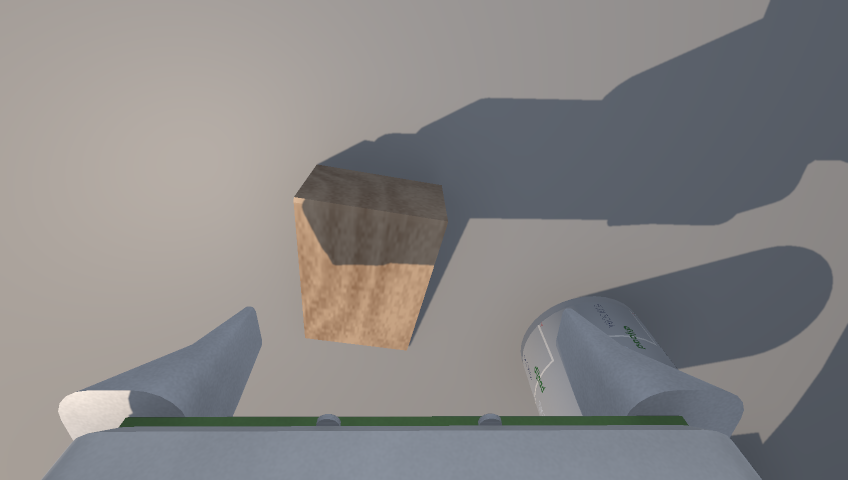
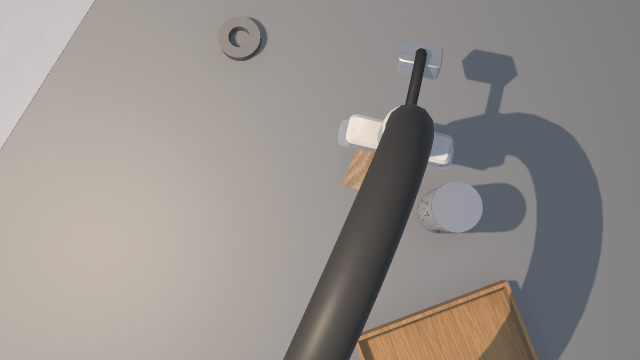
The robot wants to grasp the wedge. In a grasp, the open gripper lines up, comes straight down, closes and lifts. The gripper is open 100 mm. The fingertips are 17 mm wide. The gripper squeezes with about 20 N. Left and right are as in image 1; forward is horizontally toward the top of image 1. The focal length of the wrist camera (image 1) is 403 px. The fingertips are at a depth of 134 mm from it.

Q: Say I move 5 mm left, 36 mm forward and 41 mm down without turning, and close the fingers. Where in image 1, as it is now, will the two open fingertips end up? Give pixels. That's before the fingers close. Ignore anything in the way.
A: (263, 179) and (527, 183)

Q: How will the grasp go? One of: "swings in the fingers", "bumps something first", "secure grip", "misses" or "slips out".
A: slips out

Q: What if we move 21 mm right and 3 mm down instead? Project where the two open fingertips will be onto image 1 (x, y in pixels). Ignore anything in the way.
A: (325, 319) and (617, 320)

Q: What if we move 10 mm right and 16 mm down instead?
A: (301, 297) and (572, 298)

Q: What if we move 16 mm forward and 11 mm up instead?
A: (235, 308) and (579, 310)

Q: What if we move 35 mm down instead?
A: (288, 269) and (532, 271)
